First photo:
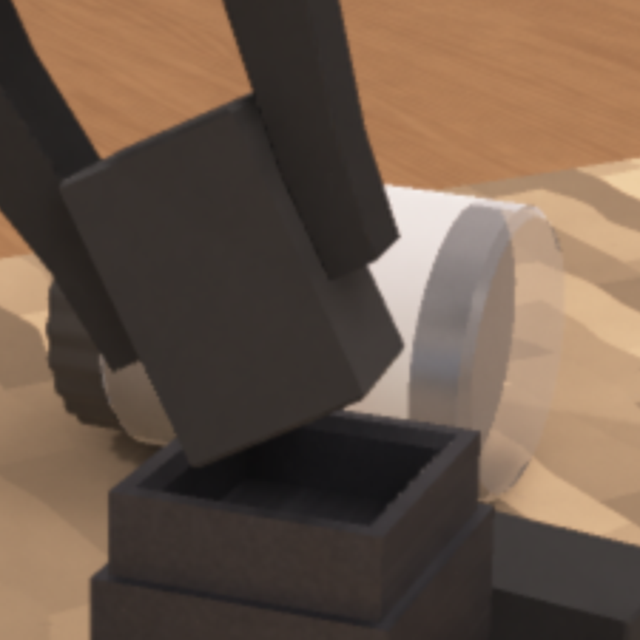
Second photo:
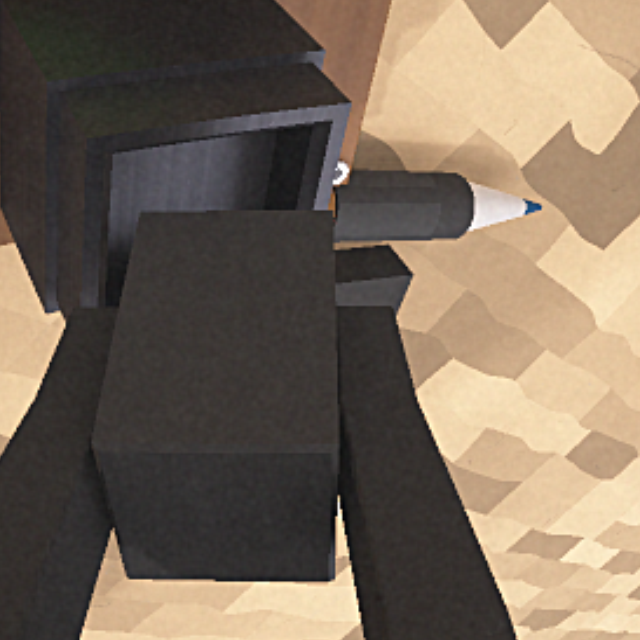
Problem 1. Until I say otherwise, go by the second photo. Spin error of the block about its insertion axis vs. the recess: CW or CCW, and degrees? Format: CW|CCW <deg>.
CCW 9.9
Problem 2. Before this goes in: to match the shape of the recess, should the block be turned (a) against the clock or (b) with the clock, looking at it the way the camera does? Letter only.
b
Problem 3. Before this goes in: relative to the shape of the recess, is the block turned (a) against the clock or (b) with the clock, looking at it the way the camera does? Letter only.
a
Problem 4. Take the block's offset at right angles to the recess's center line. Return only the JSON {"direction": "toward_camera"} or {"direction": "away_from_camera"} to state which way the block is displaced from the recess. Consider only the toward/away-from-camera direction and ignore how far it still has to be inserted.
{"direction": "away_from_camera"}
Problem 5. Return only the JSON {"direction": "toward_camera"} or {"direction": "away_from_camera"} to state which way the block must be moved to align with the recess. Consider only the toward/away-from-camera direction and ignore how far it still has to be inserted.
{"direction": "toward_camera"}
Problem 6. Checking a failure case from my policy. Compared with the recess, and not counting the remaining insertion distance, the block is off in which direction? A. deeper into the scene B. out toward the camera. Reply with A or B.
A
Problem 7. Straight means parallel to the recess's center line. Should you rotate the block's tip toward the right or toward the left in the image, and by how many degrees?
Toward the left, 23.4°
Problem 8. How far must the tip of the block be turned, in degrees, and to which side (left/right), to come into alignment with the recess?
23.4 degrees, left
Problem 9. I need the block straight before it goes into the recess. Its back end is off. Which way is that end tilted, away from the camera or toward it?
Toward the camera.
